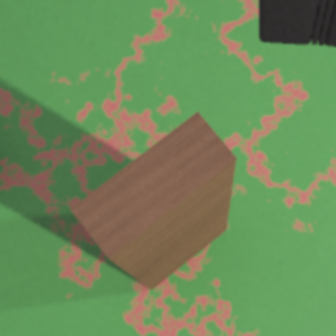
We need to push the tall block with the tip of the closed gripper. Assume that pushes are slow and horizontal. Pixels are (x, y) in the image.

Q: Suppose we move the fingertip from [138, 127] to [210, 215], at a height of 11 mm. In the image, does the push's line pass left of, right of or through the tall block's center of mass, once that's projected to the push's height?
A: Right of it

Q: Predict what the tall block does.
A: It slides, and turns clockwise by about 35° (seen from above).
